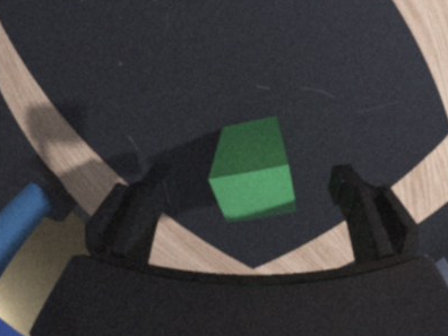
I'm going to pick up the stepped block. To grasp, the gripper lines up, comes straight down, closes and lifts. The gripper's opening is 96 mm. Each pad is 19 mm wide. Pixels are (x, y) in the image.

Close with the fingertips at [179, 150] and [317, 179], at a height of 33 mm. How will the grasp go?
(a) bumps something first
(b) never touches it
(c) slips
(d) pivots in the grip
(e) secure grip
e
